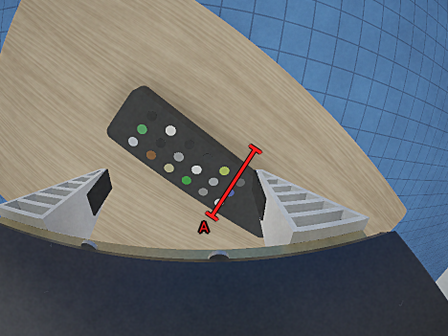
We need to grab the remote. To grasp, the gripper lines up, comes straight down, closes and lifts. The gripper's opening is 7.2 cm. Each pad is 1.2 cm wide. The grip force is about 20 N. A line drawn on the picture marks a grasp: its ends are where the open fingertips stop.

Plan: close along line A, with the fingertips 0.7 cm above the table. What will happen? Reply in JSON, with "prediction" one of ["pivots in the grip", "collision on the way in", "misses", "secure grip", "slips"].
{"prediction": "secure grip"}
